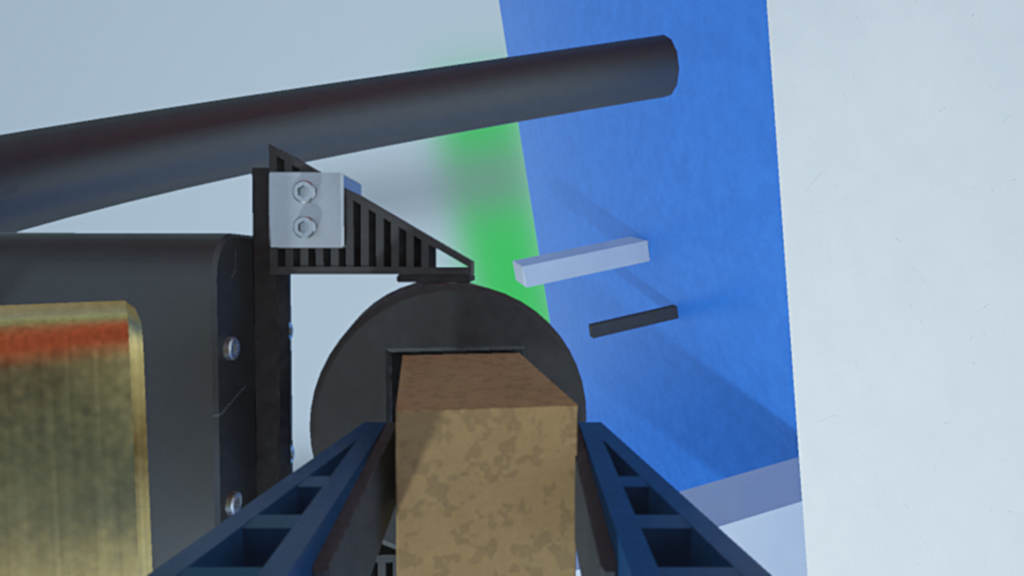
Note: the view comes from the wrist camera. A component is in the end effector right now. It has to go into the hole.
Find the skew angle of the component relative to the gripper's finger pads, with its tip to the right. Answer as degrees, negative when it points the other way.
-9
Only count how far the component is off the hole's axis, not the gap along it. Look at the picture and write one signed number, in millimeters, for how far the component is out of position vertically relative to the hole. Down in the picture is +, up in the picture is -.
-3.3 mm
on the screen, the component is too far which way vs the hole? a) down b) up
b
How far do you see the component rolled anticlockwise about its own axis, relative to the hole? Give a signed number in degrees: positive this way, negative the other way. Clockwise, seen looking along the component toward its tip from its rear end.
0
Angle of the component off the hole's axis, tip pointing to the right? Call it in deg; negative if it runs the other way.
1
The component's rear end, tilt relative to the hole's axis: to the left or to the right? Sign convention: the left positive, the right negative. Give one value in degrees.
1
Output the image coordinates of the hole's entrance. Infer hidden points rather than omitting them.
(457, 417)
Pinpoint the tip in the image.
(461, 411)
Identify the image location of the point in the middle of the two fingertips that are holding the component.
(483, 457)
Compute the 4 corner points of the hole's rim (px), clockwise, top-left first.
(389, 352), (523, 349), (523, 479), (390, 487)
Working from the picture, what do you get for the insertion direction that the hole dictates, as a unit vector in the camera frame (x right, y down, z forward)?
[-0.17, -0.04, 0.98]
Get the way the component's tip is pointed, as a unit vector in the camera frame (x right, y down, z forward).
[-0.15, -0.04, 0.99]
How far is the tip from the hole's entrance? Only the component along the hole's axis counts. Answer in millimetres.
Unclear from nearly end-on: roughly 4 to 19 mm. A look from the side would help.
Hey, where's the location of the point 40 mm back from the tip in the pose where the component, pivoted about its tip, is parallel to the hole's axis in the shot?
(487, 476)
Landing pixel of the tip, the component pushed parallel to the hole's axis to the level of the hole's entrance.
(458, 402)
